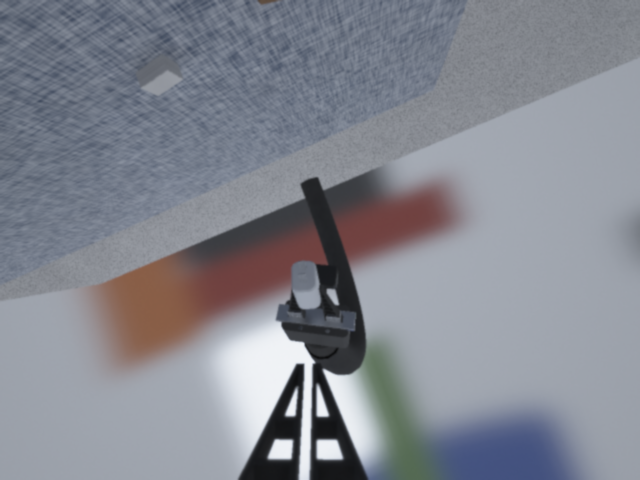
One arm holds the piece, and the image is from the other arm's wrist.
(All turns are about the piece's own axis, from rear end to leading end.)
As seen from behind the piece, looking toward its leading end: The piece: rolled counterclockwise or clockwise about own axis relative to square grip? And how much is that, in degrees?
Clockwise, 11°
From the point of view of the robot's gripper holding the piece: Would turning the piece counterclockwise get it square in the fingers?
Yes
